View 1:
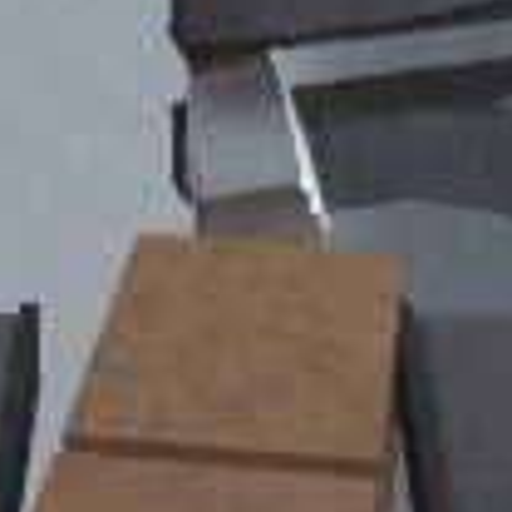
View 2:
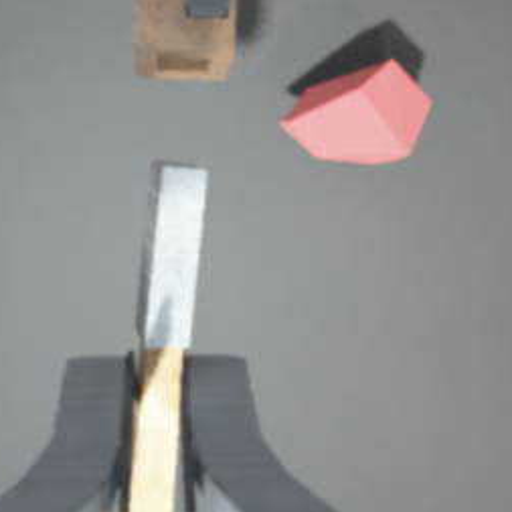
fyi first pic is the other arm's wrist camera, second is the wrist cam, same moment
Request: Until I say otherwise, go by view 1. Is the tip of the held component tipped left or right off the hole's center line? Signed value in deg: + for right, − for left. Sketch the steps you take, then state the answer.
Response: Tip at (260, 229)
30 mm back along its center line: (231, 63)
If it were straight, that would be at (309, 39)
The difference has a component of 70.5 px left
At about 13.3 px/mm, that's 70.5 / 13.3 = 5.3 mm
Its tail end leans asin(5.3 / 30) = 10° that way, so its tip points right
Final answer: 10
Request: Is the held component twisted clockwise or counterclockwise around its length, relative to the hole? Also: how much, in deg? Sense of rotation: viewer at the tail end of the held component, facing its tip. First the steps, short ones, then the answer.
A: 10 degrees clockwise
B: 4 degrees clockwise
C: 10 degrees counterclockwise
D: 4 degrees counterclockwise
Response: Across its tip, its midline runs from (194, 242) to (326, 217)
Matched to the hole, that would run from (193, 231) to (326, 228)
So it's rolled about 10° clockwise
Final answer: A
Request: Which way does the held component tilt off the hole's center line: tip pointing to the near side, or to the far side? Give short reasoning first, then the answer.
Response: Tip at (260, 229)
30 mm back along its center line: (231, 63)
If it were straight, that would be at (309, 39)
The difference has a component of 38.8 px to the far side
At about 12.35 px/mm, that's 38.8 / 12.35 = 3.1 mm
Its tail end leans asin(3.1 / 30) = 6° that way, so its tip points to the near side
Final answer: near side
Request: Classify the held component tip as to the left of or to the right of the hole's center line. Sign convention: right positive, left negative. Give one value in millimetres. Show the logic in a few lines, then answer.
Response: Tip at (260, 229), hole at (269, 335)
Gap along the axis ≈ 11.9 mm
Pushed straight in, it lands at (233, 331)
Its miss has a component of 35.9 px left
Scale that way ≈ 18.08 px/mm
Offset = 35.9 / 18.08 = 2.0 mm
Final answer: -2.0
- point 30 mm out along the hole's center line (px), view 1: (321, 109)
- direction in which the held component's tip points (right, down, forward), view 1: [0.05, 0.20, -0.98]
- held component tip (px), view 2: (179, 165)
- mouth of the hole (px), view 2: (181, 65)
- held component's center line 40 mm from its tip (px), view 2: (146, 485)
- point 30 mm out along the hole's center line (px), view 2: (173, 318)
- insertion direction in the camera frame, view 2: [0.03, -0.99, 0.14]
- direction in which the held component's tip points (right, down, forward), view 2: [0.10, -0.99, -0.05]
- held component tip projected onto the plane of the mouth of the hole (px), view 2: (182, 69)
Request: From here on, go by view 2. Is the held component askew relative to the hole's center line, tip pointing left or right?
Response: right
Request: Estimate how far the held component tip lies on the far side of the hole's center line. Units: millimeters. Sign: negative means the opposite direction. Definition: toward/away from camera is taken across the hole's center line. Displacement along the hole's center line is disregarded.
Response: 2.0
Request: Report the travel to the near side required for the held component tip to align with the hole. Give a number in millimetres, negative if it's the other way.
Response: 2.0
